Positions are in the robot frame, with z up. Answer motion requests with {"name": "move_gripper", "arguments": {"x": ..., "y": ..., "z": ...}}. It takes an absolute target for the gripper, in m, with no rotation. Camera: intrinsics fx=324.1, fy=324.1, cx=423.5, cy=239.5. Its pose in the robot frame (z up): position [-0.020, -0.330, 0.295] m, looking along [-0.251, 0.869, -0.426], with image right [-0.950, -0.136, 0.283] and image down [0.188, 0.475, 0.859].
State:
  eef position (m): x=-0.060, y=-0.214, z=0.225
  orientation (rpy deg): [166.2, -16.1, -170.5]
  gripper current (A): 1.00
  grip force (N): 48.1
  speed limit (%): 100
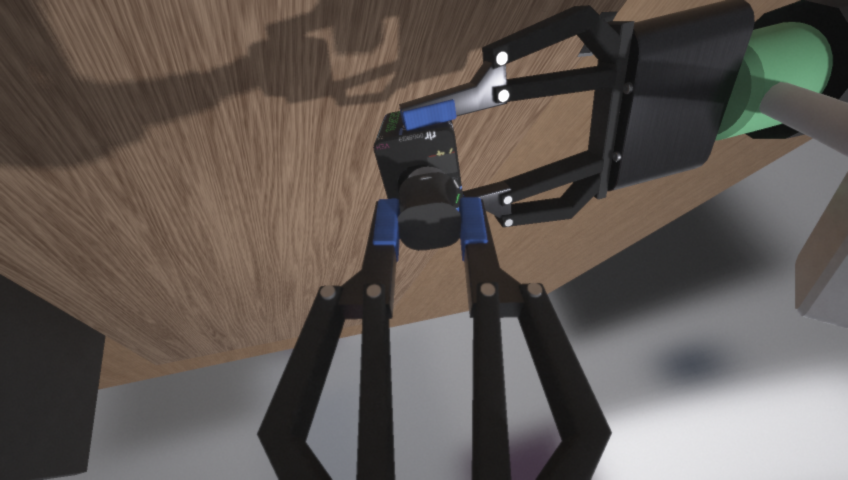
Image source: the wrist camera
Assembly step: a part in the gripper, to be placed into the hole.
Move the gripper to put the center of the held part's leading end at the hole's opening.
{"name": "move_gripper", "arguments": {"x": -0.057, "y": -0.212, "z": 0.223}}
